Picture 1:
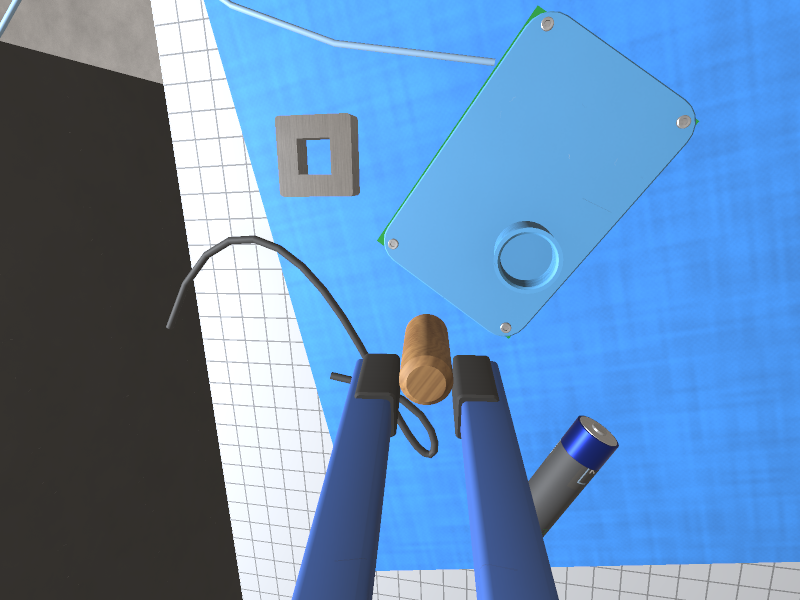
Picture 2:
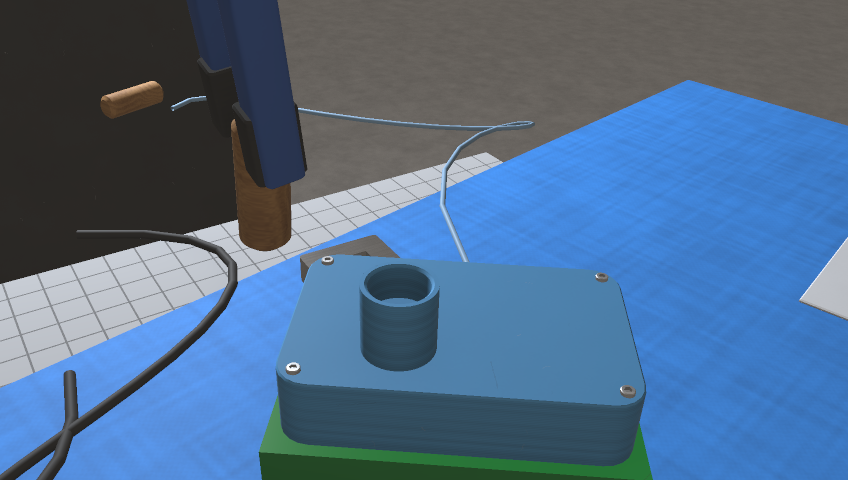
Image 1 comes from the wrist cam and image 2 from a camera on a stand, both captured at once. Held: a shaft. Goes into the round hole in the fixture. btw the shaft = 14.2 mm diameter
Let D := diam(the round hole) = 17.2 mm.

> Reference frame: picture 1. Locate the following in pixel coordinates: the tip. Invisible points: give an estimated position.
(426, 332)

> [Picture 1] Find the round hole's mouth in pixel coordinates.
(527, 261)

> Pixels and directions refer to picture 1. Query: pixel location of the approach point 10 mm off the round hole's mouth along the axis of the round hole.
(529, 267)

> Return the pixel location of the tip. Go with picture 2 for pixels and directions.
(265, 239)

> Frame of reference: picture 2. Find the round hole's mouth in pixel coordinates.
(399, 283)

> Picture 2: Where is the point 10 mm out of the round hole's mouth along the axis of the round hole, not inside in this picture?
(399, 251)

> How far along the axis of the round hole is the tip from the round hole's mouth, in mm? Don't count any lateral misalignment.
3.8 mm

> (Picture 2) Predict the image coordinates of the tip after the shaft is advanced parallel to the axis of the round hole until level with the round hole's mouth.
(266, 251)

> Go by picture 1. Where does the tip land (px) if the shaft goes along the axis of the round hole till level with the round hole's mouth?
(428, 328)

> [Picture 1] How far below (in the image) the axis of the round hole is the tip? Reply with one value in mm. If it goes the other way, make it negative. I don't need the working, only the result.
24.7

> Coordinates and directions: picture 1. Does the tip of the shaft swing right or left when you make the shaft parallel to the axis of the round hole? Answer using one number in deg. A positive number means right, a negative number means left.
8.4

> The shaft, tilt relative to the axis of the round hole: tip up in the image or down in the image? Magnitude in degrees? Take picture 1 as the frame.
up, 0.9°
